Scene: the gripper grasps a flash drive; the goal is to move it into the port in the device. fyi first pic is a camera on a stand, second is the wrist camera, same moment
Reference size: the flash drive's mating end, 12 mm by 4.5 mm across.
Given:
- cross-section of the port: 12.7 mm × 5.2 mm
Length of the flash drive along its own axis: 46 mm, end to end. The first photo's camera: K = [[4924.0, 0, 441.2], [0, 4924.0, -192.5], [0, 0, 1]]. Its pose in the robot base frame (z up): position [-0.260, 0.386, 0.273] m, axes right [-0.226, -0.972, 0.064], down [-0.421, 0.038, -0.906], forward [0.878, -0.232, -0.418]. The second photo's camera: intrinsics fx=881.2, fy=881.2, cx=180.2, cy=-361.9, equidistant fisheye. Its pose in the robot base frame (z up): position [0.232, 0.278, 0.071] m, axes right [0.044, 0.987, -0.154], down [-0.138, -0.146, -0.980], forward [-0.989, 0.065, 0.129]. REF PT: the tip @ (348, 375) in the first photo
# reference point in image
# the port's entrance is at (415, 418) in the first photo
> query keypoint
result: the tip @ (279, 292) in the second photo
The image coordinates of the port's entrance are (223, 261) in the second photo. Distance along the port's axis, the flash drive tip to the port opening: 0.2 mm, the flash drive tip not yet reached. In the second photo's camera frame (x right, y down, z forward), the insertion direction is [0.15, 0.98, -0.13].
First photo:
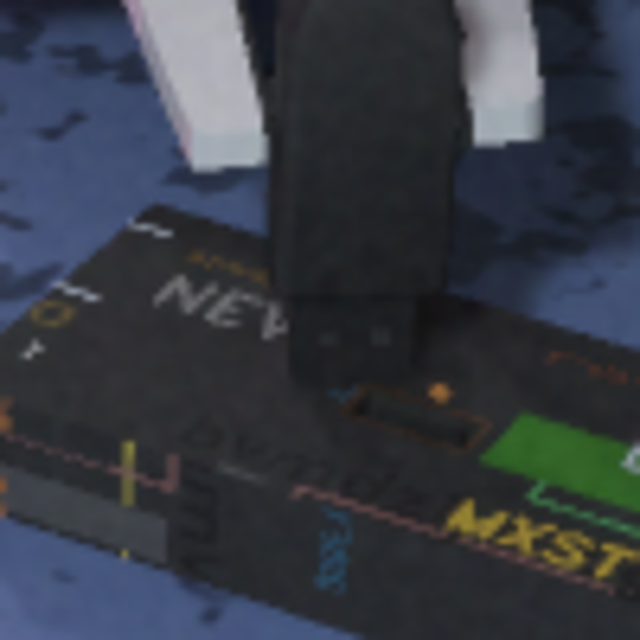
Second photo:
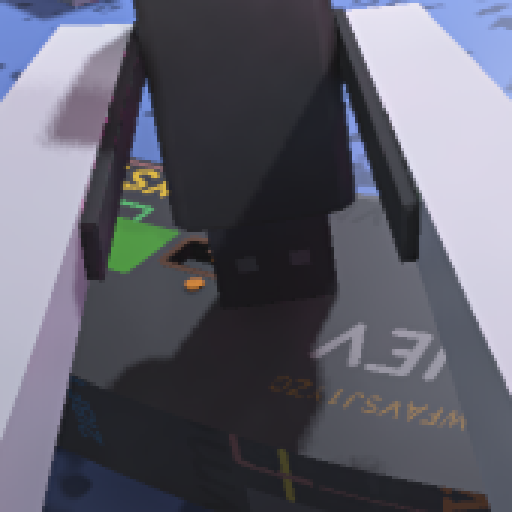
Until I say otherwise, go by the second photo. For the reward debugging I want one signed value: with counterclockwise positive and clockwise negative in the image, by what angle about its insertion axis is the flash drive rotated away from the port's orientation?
34°

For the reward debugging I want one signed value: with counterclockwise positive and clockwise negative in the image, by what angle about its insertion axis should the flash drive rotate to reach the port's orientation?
-34°

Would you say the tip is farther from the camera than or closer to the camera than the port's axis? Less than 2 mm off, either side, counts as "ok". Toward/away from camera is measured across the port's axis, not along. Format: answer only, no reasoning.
closer

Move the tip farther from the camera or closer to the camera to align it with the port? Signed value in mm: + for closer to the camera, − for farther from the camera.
-8

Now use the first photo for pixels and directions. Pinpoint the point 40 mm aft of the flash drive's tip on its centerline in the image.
(371, 22)

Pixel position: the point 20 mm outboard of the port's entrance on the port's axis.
(428, 243)

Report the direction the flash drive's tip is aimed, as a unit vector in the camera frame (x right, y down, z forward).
[-0.06, 0.91, 0.42]

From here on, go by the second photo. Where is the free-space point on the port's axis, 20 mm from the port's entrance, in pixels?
(196, 109)

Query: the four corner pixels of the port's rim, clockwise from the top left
(163, 261), (190, 239), (284, 259), (259, 284)

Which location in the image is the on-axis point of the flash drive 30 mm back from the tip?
(239, 38)

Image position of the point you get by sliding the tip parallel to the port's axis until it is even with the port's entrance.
(279, 293)

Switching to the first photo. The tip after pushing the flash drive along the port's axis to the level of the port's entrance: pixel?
(348, 377)
